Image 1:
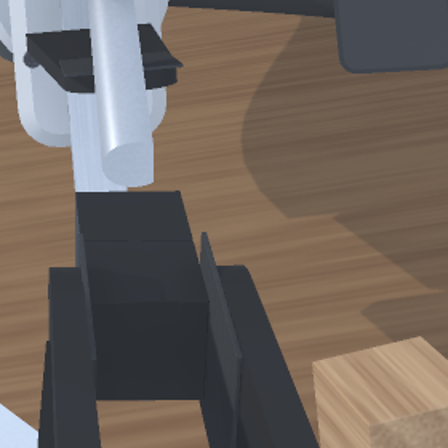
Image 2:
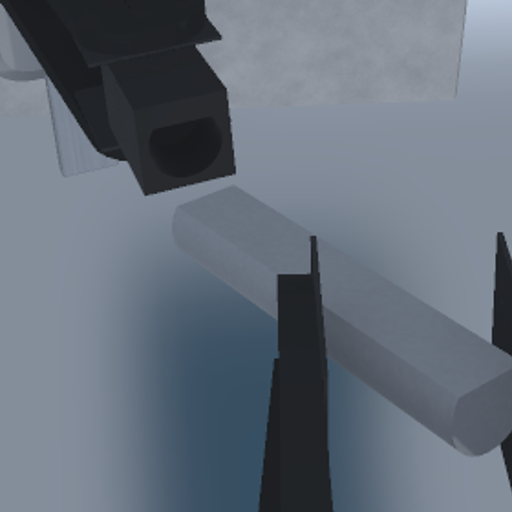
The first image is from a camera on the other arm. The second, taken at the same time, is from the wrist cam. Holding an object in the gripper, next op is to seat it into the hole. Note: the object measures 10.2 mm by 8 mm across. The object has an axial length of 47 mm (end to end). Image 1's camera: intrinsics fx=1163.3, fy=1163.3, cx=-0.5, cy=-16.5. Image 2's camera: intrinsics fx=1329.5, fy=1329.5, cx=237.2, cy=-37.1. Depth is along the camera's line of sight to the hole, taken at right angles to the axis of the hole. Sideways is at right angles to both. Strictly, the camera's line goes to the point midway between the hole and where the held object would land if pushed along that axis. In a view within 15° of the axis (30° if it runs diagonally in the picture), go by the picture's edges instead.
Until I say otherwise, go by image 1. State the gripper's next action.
Swing the object's tail end 3° to the left and 18° further from the camera, pivoting on its tip. Turn it 4° anticlockwise, as seen from its tail end. Move the object 3 mm to the left and 5 mm nearer to the camera. Then push it straight in.

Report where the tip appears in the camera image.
(134, 165)

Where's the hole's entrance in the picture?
(126, 236)

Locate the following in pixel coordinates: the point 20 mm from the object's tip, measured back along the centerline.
(124, 76)

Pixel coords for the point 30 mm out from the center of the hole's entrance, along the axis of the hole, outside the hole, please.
(108, 131)

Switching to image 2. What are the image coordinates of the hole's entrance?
(185, 142)

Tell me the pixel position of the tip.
(207, 216)

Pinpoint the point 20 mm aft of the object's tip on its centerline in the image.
(309, 285)

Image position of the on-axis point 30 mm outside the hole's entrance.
(250, 249)

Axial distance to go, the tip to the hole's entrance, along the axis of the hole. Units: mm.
27 mm

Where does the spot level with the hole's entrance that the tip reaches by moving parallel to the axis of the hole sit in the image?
(154, 125)

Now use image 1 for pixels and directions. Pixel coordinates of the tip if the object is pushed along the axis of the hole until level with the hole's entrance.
(154, 262)

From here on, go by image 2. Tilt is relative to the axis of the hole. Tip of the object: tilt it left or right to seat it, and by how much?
Right by 17°

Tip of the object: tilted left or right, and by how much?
Left by 17°
